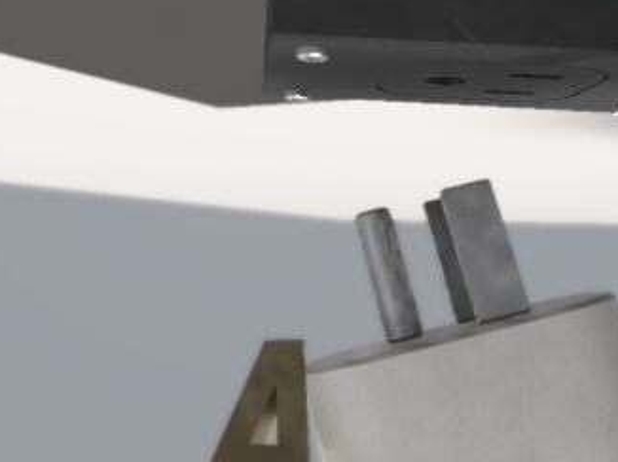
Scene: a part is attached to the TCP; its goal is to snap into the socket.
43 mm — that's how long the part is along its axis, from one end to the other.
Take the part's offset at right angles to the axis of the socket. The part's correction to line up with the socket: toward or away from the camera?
Away
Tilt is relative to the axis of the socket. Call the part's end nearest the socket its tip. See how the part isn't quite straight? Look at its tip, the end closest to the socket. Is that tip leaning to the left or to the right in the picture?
Left
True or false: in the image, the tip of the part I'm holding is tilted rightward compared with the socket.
False
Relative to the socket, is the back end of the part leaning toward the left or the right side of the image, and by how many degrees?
Toward the right side, 16 degrees
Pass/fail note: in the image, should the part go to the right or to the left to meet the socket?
To the right
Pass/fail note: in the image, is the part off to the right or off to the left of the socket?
Off to the left
